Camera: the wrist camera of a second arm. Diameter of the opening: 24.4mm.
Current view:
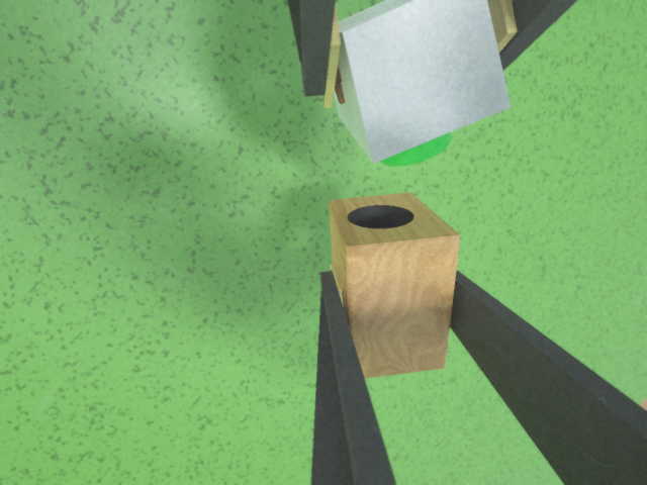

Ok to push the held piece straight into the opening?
Not yet. Tilt the held piece's rear end 15° right and 13° away from the camera, pivoting on its tip. Move the held piece 10.1 mm left and 15.9 mm away from the camera. Then guide it straight in.
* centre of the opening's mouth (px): [380, 215]
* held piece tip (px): [413, 148]
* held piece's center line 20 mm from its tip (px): [397, 76]
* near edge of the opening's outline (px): [378, 228]
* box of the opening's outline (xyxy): [347, 205, 414, 228]
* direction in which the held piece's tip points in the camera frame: [0.35, 0.76, 0.54]
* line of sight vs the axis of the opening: 69°
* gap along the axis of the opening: 27.1 mm
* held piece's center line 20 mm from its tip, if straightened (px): [416, 70]
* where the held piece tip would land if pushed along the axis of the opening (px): [409, 233]
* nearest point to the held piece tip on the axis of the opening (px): [380, 140]
